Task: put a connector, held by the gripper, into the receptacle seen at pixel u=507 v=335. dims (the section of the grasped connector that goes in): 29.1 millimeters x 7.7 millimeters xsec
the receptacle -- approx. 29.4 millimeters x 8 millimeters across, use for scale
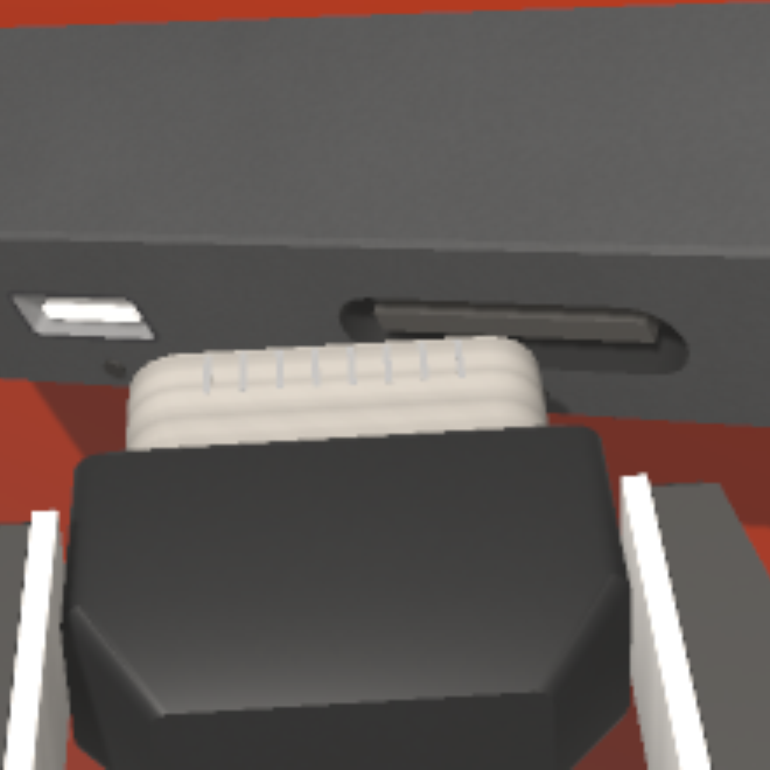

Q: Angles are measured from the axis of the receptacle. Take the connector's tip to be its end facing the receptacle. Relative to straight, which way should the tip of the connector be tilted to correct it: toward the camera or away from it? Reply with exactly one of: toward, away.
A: toward
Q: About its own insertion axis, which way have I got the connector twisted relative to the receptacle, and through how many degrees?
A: Clockwise, through 19 degrees.
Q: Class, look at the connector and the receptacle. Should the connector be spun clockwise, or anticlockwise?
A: anticlockwise
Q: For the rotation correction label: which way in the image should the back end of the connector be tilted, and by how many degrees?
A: Left, 18°
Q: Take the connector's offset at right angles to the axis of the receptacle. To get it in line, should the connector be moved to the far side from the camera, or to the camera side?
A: To the far side from the camera, 9.3 mm.
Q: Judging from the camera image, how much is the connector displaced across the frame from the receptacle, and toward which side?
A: 10.9 mm toward the left
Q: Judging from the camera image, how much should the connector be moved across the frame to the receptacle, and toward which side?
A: 10.9 mm toward the right
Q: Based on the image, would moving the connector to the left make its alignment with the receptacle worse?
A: Yes
